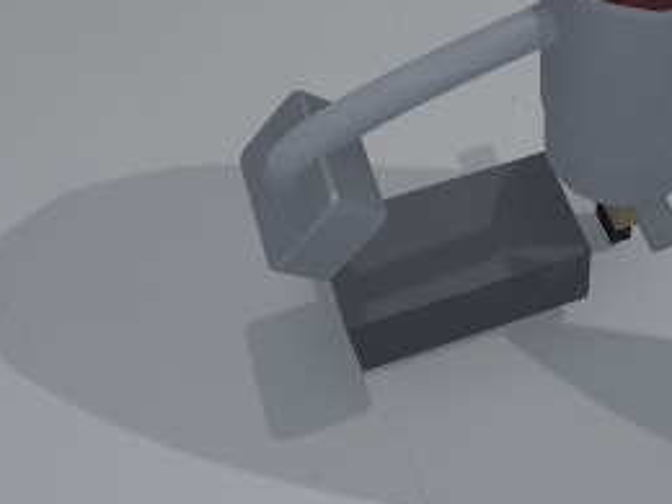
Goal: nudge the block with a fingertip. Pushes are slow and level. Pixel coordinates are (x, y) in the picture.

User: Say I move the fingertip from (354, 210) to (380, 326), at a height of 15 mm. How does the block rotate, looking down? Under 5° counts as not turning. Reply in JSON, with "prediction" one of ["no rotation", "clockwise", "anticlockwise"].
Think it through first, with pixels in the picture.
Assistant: In the picture, it goes mostly down.
The center of mass is at (454, 260). Projected to the push's height, it's at (455, 266).
The push's line passes left of the center of mass.
Pushing down, left of the center of mass, turns it counterclockwise.
Answer: {"prediction": "anticlockwise"}
